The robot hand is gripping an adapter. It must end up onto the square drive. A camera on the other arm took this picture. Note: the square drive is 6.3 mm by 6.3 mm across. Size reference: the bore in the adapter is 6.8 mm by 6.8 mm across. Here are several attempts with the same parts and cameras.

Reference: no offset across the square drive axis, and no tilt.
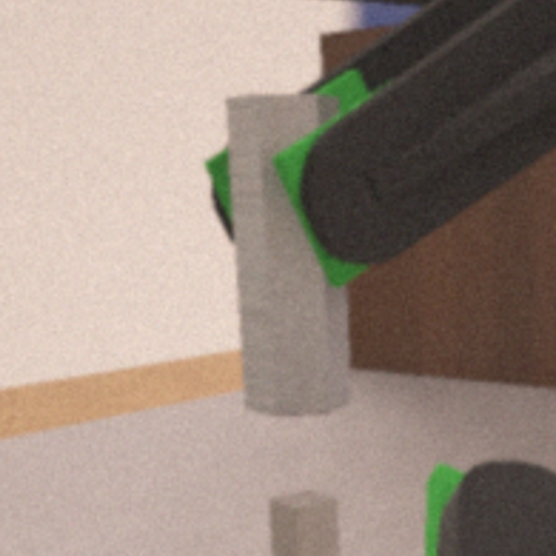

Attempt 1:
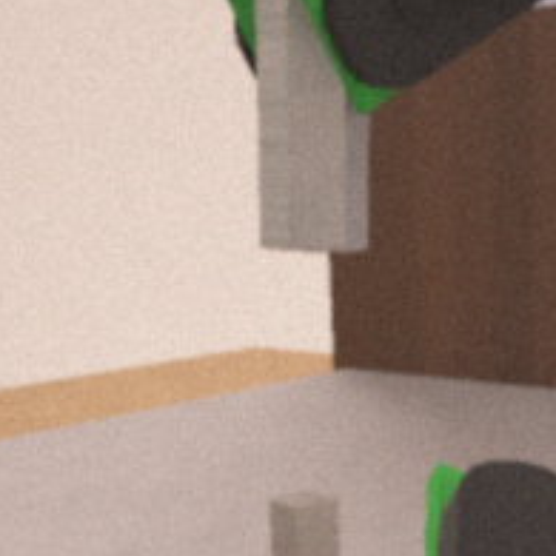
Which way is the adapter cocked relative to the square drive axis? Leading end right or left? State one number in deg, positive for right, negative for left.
-2.3

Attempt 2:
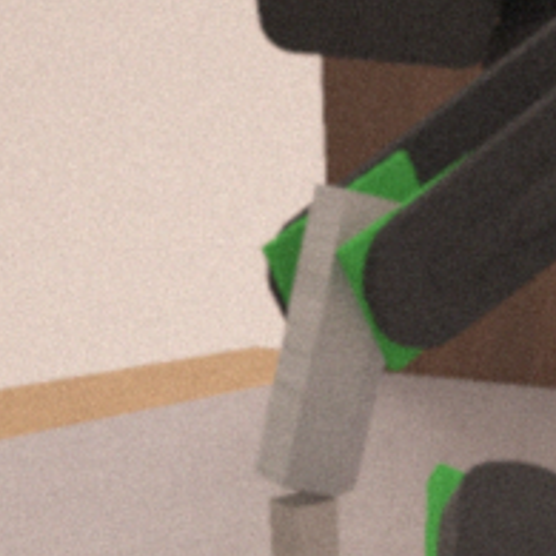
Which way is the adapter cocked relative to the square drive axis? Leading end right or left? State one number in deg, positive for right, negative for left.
-14.8

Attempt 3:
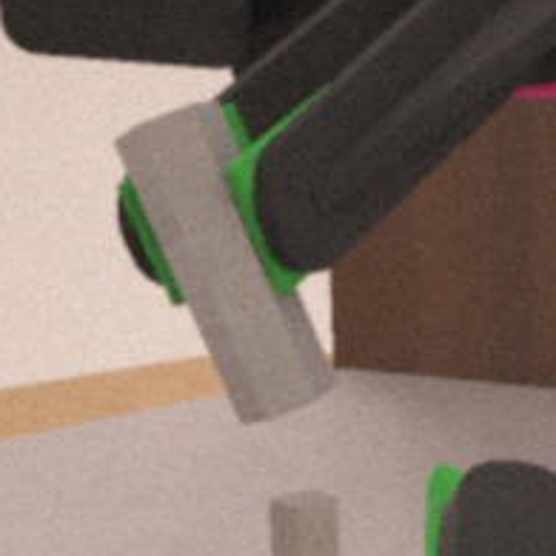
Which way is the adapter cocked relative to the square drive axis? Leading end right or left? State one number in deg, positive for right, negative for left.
+20.6
